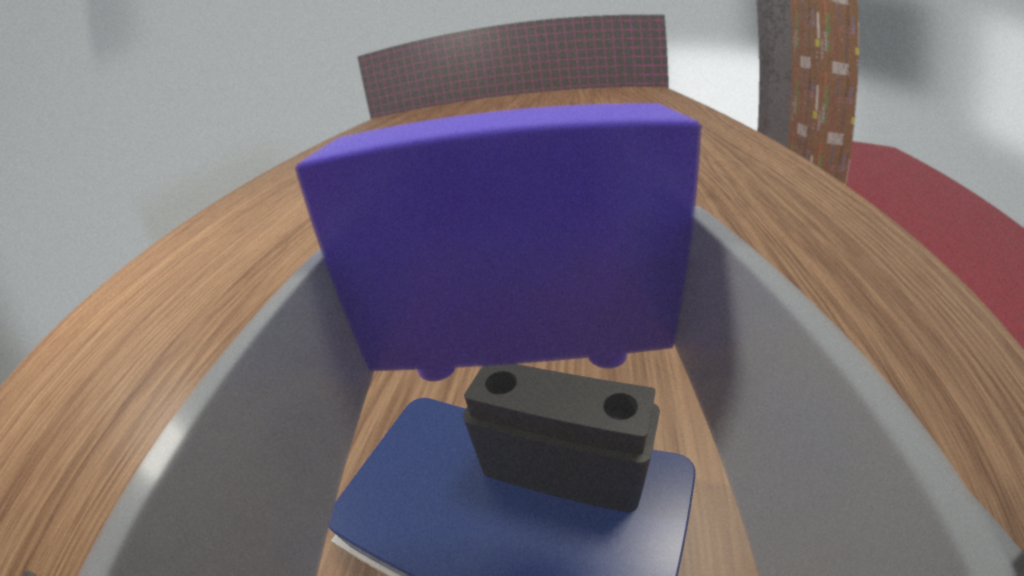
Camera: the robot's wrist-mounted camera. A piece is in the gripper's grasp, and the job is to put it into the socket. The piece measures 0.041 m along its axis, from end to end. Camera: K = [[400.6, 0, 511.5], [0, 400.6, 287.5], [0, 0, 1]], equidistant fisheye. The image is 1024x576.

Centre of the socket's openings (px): (558, 394)
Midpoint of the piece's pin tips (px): (521, 364)
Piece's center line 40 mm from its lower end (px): (493, 128)
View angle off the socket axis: 41 degrees
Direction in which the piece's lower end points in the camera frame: [0.10, 0.83, 0.55]
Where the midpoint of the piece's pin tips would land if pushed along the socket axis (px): (534, 441)
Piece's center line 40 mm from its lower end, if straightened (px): (483, 128)
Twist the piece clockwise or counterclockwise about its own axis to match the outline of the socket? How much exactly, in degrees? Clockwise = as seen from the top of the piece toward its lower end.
Clockwise, 23 degrees
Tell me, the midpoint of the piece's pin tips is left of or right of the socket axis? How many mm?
Left, 7 mm
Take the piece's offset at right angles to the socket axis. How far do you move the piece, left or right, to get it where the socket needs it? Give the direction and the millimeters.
7 mm right
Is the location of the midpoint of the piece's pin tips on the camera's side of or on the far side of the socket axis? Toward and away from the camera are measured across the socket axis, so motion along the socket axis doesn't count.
Camera's side
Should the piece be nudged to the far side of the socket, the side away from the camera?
Yes
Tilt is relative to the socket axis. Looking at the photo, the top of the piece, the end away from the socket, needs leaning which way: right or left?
left
